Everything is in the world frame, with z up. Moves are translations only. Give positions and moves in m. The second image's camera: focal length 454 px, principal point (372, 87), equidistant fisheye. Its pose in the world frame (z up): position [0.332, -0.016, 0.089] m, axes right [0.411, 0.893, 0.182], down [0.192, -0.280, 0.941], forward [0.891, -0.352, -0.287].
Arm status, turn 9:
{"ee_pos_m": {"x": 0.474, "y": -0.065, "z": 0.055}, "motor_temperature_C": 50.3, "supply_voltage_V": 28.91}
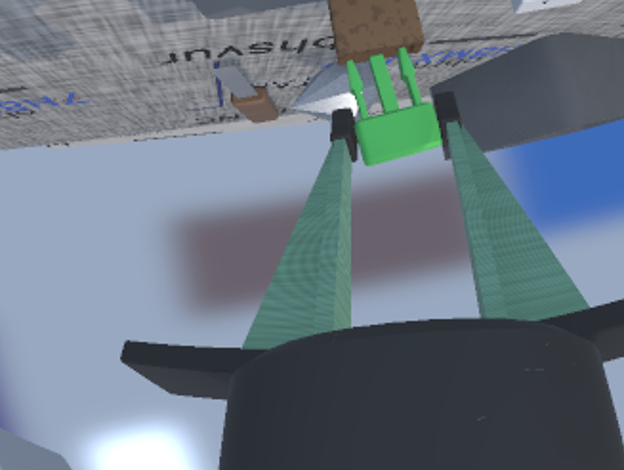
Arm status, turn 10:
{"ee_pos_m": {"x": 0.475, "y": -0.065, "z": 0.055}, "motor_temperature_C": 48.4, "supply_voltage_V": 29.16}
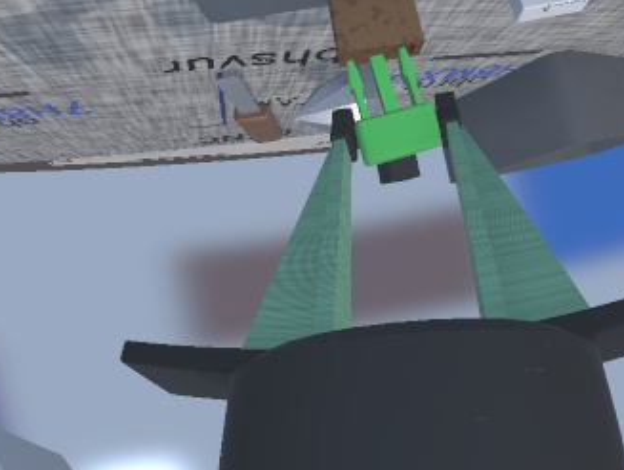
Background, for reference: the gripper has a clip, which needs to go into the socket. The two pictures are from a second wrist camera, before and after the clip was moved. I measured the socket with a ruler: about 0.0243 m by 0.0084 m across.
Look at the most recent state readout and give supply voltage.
29.16 V

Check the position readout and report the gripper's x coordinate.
0.475

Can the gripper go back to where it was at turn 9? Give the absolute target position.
{"x": 0.474, "y": -0.065, "z": 0.055}
